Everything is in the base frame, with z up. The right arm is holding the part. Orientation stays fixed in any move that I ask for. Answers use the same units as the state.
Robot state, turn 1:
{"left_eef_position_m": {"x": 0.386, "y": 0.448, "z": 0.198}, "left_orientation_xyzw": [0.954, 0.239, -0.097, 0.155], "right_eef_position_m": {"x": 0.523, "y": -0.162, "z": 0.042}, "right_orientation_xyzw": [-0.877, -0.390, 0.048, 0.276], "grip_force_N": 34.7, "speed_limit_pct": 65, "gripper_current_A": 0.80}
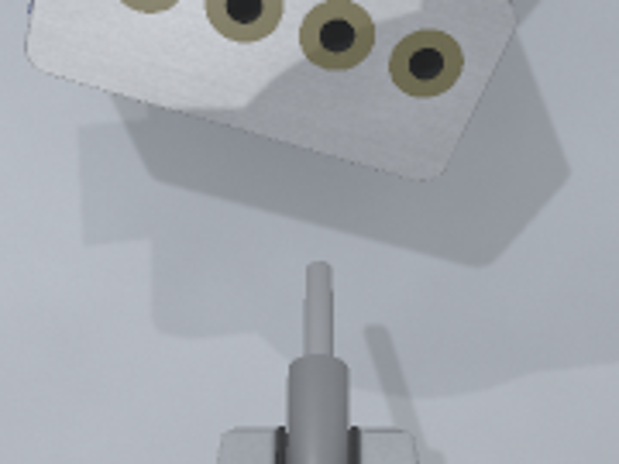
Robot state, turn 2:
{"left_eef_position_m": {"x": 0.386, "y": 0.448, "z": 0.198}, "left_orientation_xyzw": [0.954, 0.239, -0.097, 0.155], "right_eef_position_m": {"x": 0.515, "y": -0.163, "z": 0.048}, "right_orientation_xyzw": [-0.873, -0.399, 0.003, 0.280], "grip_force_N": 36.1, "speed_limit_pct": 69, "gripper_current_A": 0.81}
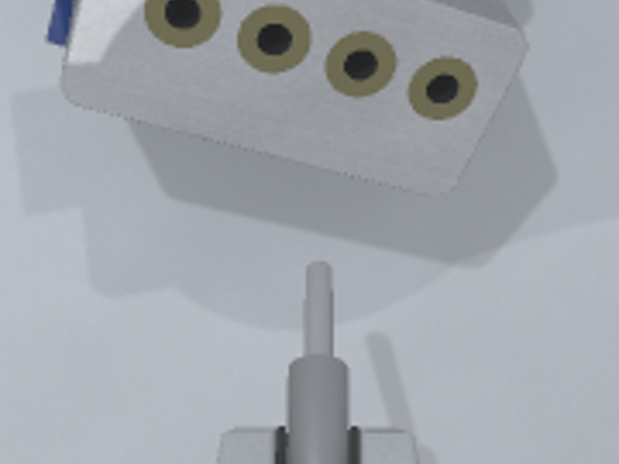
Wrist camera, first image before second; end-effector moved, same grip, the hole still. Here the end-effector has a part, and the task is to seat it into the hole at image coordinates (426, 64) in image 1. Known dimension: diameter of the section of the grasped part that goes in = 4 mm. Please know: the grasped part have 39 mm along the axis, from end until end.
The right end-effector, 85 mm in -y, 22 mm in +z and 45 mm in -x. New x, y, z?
{"x": 0.470, "y": -0.248, "z": 0.070}
